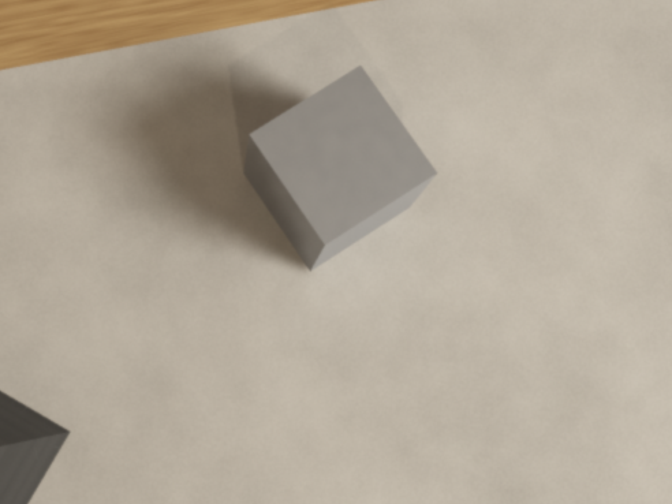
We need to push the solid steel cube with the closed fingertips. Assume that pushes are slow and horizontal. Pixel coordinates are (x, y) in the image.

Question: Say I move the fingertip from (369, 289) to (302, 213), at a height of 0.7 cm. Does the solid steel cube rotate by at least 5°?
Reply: Yes
